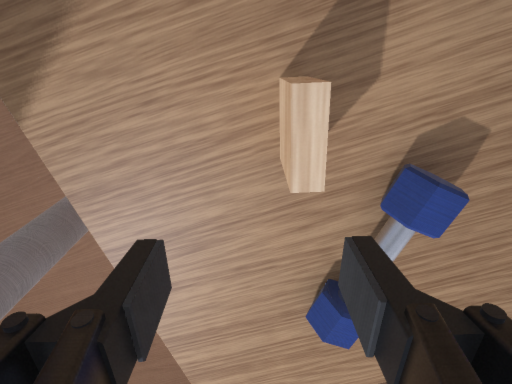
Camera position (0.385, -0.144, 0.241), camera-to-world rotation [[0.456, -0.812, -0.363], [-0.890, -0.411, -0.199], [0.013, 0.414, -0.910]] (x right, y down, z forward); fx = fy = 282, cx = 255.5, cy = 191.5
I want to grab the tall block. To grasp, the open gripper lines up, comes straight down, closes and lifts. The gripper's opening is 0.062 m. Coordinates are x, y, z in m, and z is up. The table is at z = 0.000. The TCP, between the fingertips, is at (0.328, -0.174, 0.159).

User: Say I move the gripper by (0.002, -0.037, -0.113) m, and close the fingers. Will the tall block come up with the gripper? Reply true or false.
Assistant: true

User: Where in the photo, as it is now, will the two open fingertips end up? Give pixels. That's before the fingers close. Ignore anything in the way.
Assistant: (257, 181) and (340, 180)
